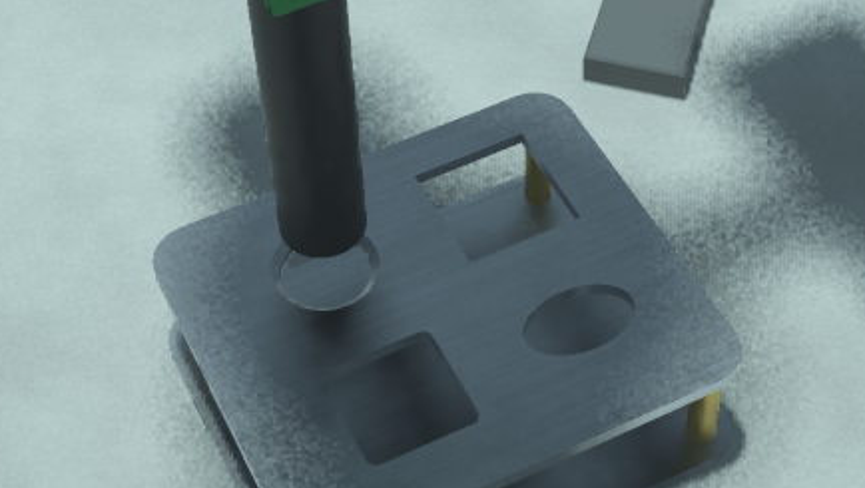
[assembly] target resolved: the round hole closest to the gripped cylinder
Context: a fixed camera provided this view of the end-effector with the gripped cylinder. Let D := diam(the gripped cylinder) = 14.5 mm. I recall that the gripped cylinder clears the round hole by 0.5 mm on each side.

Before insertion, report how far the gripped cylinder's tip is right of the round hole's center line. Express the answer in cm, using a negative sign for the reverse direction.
0.0
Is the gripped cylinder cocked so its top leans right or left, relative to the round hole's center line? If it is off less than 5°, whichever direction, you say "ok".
ok
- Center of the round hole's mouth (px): (325, 265)
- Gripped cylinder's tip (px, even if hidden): (323, 230)
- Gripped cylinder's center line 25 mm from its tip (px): (312, 130)
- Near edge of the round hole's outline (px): (329, 303)
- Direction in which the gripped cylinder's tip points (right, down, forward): [0.05, 0.71, 0.70]
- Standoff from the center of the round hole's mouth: 1.0 cm
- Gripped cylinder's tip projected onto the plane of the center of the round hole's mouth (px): (327, 266)
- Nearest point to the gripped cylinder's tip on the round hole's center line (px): (321, 230)
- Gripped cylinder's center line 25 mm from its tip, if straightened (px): (313, 130)
